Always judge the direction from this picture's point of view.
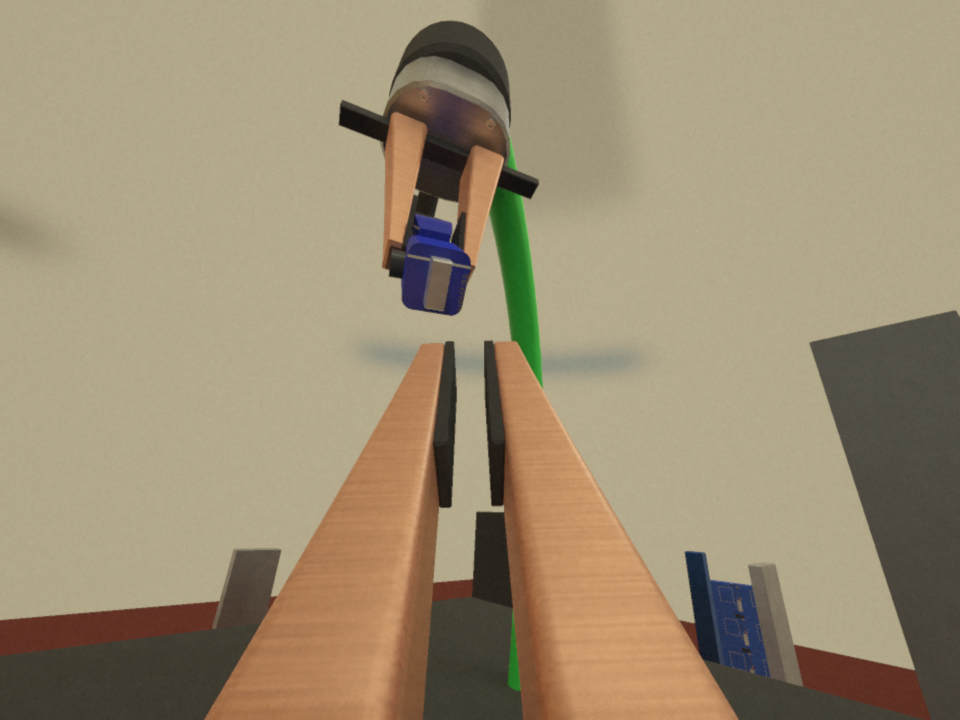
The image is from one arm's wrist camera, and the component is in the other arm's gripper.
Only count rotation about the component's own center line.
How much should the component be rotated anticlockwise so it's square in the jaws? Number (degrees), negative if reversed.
-6

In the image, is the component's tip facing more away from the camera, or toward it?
Toward

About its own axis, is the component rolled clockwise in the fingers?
No
